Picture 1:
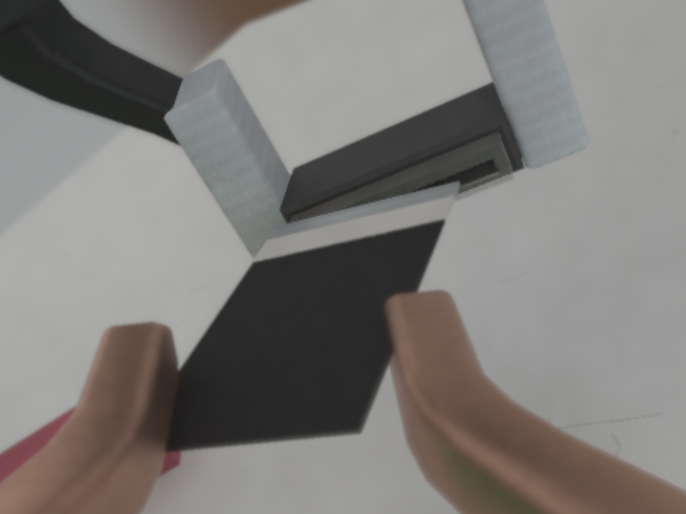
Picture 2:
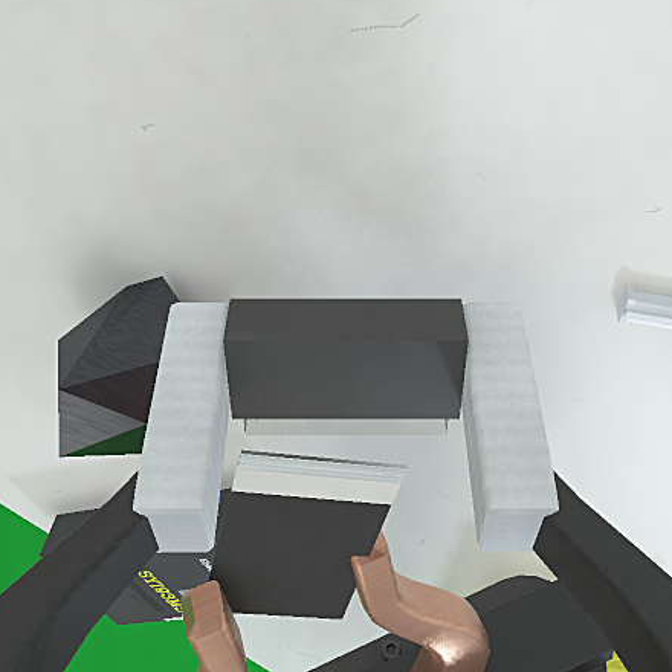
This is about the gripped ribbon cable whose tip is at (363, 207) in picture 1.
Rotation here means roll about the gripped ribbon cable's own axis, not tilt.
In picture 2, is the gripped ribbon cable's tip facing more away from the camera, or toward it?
Toward
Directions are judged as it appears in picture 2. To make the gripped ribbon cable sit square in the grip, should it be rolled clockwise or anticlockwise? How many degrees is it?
18° anticlockwise
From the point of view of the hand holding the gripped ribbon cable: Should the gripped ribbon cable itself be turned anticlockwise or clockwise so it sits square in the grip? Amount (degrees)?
18° clockwise
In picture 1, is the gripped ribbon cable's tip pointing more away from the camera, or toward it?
Away
